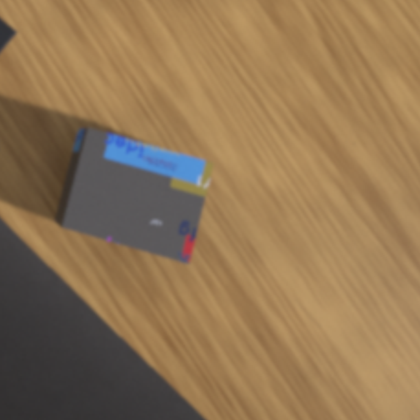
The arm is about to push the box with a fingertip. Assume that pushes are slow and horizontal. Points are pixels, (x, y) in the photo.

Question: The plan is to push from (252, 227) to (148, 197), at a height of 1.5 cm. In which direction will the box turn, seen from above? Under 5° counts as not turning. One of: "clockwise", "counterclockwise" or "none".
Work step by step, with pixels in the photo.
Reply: In the photo, it goes mostly left.
The center of mass is at (131, 193).
The push's line passes through the center of mass.
Pushing left, through the center of mass, slides it with almost no turn.
Answer: none
